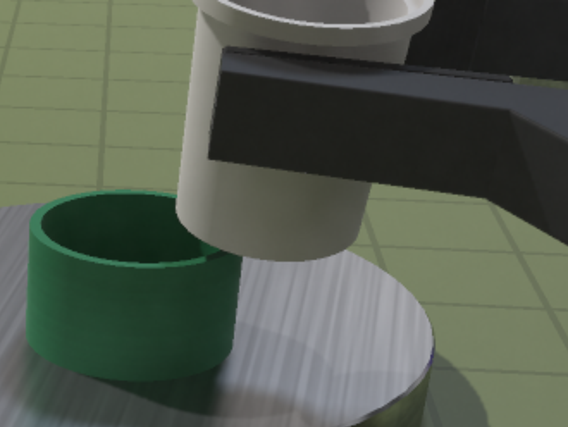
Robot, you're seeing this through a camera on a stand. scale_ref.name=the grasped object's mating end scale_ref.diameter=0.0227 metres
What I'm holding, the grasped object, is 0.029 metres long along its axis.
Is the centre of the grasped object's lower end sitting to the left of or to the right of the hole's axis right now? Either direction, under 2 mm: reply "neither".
right

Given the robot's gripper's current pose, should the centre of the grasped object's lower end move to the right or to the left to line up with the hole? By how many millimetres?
16.2 mm left

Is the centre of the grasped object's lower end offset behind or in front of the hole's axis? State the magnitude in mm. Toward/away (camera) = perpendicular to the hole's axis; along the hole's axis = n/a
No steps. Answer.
5.4 mm in front

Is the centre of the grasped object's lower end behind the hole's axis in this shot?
no

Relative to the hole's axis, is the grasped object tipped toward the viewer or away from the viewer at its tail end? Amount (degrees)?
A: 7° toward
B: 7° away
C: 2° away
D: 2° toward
A

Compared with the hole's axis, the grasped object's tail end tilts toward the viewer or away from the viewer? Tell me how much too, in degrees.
7° toward
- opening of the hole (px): (136,226)
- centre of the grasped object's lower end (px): (267,216)
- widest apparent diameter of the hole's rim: 193 px
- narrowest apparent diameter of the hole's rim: 69 px
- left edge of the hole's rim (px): (41,219)
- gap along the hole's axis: 4.6 mm
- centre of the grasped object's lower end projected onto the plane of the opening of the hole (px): (263,250)
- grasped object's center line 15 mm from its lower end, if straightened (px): (281,96)
